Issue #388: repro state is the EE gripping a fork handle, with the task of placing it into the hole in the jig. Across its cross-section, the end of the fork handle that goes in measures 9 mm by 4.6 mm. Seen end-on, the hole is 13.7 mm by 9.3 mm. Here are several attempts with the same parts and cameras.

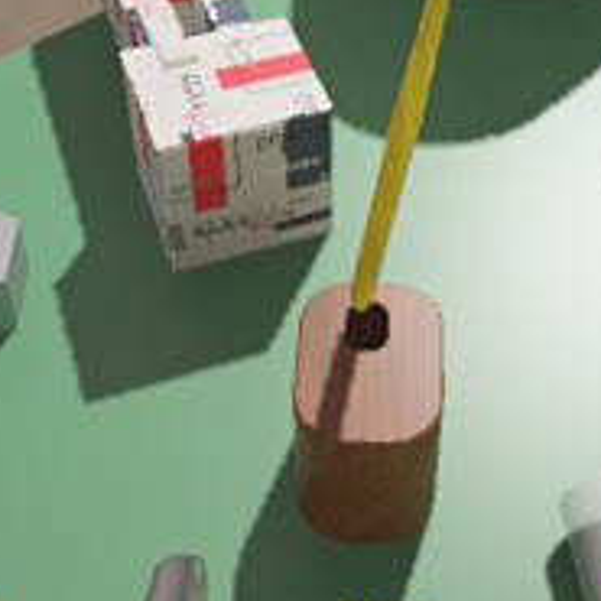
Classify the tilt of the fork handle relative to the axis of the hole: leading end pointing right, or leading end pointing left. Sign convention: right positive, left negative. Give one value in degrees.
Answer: -9

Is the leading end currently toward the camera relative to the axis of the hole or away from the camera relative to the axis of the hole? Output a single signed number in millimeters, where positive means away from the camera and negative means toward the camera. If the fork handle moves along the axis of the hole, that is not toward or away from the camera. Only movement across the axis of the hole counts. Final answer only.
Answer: 2.9

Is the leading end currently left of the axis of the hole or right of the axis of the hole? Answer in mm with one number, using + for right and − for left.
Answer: -1.7

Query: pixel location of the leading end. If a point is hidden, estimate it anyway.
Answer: (359, 300)

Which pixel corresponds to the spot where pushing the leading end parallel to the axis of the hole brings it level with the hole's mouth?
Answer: (359, 314)

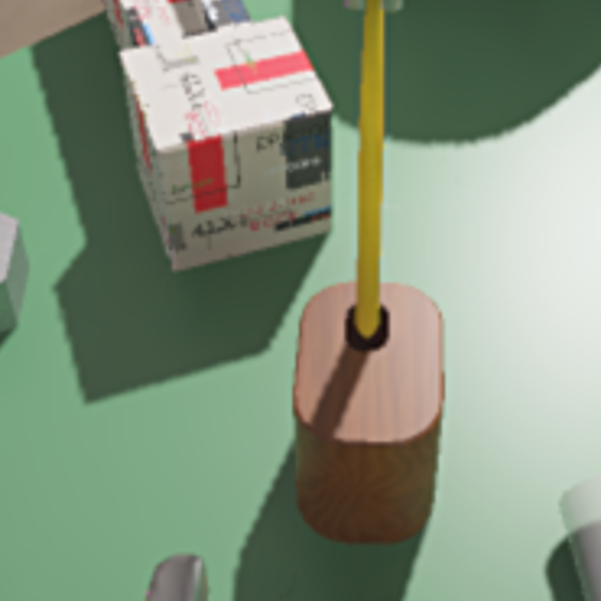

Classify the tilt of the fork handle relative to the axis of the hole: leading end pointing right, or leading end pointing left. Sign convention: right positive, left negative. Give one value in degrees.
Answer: 0

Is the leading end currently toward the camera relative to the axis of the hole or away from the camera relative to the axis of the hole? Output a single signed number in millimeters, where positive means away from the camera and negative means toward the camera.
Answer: 0.0

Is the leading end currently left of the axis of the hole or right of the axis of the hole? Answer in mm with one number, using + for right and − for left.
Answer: 0.0

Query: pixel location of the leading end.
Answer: (367, 325)

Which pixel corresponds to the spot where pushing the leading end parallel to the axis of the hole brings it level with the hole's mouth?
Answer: (367, 326)

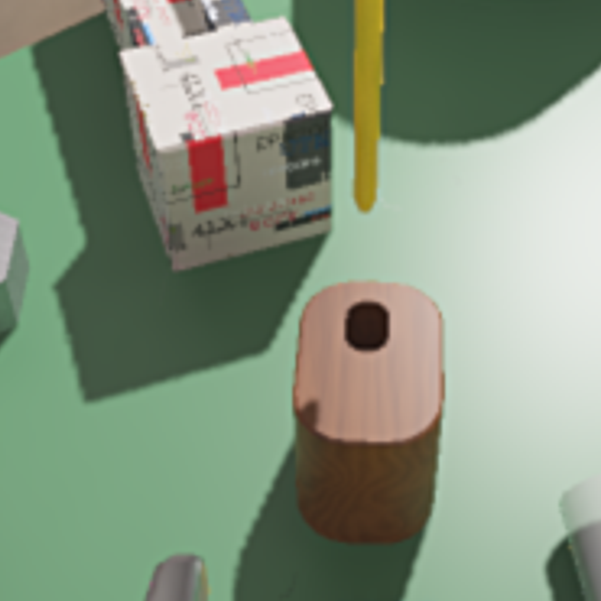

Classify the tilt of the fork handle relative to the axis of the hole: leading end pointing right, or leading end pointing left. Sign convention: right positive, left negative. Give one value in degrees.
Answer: 0

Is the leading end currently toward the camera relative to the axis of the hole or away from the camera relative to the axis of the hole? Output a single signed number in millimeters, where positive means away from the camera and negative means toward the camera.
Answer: 7.3

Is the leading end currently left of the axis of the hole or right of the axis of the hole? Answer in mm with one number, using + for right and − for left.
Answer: -0.9

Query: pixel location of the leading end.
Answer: (365, 203)

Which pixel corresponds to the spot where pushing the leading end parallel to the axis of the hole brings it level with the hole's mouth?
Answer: (363, 298)

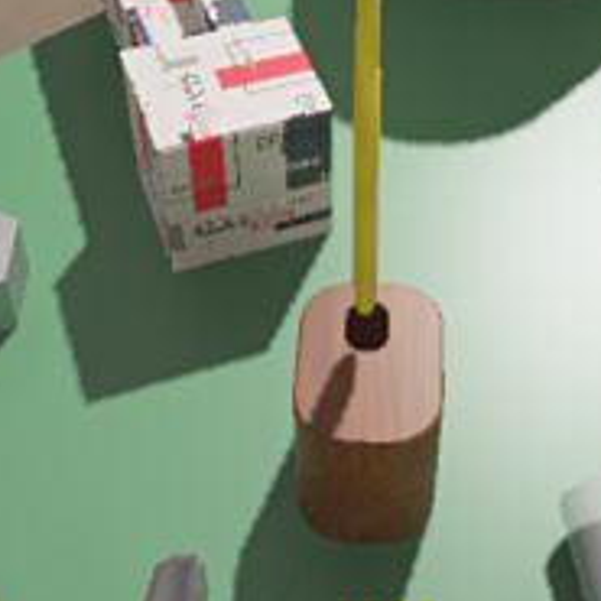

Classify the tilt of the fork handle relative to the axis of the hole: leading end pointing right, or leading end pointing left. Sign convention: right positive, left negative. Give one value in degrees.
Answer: 0

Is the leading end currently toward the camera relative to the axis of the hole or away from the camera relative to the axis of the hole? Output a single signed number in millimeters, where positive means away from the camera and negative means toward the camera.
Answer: -1.1

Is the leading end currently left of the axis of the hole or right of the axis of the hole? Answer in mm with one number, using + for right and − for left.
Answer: -0.5

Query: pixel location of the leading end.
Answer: (365, 303)

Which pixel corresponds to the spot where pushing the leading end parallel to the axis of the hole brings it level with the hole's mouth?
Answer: (364, 330)

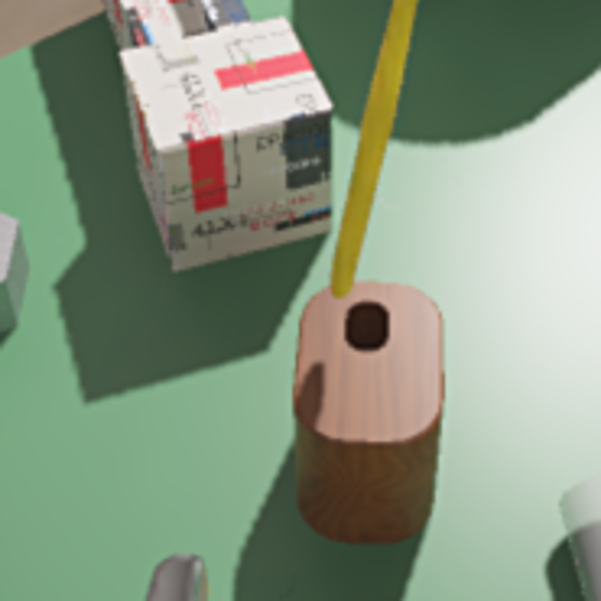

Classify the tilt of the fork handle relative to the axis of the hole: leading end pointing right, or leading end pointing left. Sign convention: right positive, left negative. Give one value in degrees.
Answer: -8

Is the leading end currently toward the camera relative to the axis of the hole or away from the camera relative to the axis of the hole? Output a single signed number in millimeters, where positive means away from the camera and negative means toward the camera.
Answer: 0.1

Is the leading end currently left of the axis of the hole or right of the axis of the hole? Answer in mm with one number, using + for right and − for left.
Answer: -5.8

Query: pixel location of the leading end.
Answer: (339, 288)

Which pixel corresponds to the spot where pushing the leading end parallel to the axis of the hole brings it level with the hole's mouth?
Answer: (339, 325)

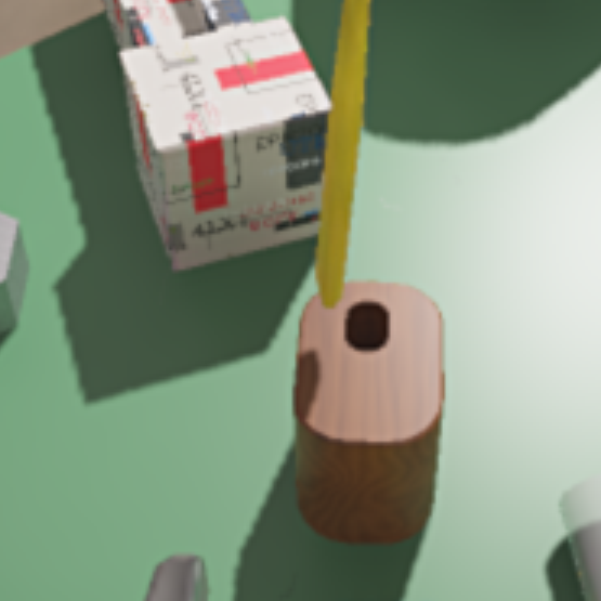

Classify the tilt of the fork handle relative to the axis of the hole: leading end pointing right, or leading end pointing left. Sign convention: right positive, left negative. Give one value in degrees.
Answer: -4

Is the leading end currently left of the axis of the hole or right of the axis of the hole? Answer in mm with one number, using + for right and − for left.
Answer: -8.0

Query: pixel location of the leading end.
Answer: (327, 298)

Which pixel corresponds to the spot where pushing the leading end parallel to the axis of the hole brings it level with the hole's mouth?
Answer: (328, 326)

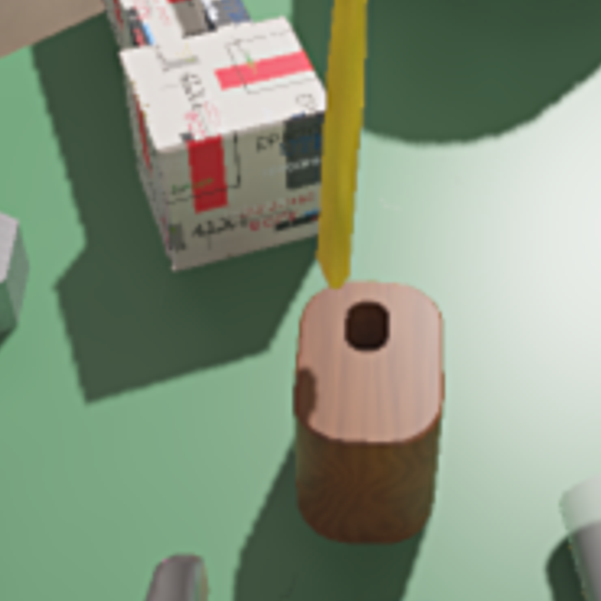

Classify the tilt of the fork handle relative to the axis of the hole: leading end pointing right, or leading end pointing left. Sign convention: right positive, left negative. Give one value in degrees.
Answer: -3

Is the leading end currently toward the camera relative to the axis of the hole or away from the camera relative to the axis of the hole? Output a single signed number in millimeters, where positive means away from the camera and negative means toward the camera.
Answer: 0.6

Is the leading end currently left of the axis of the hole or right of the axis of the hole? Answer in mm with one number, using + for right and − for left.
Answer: -7.0

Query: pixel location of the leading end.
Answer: (332, 280)

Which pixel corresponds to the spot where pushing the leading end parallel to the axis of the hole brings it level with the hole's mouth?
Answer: (333, 323)
